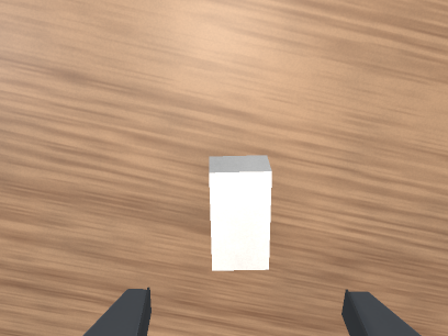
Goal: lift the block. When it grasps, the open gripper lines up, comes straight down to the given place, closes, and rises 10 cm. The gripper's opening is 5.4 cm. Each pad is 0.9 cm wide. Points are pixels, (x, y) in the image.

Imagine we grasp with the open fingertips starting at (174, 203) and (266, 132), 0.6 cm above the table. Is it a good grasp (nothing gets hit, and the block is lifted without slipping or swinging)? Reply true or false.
false
